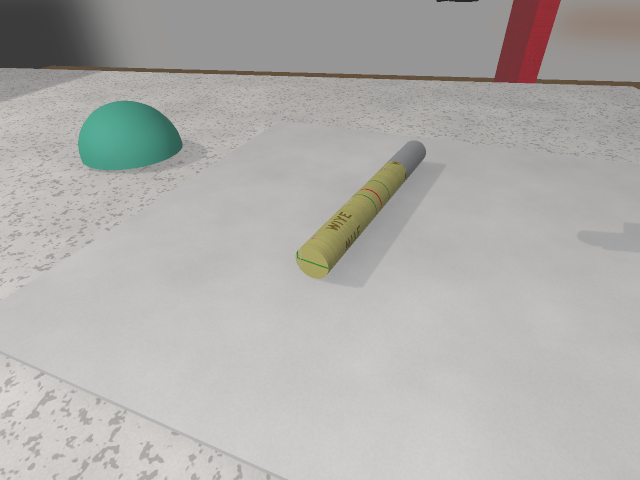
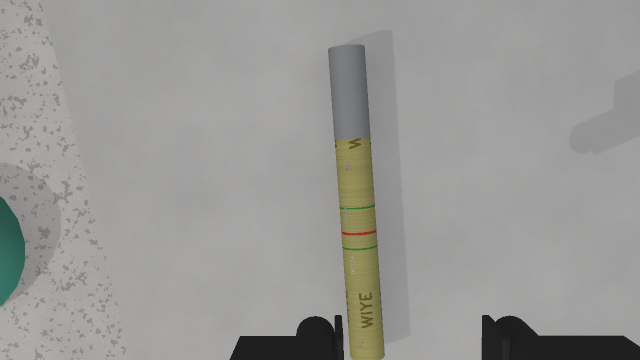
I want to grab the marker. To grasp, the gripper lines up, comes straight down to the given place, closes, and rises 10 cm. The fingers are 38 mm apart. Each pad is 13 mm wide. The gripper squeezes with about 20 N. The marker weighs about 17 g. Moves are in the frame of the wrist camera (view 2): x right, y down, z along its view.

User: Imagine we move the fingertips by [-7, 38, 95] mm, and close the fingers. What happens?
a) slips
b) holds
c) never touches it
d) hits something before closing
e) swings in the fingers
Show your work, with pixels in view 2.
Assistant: Open fingertips: [317, 355] and [399, 355]
Their height above the table: 8 mm
Way in: clear.
The fingers overlap it by 8 mm from their tips.
Width at the pads: 15 mm
Once gripped, the pads press on it about 5° from head-on.
Weight: about 17 g
Center of mass: [357, 204], 68 mm horizontally from the middle of where it's gripped
The pads can hold that.
Answer: b
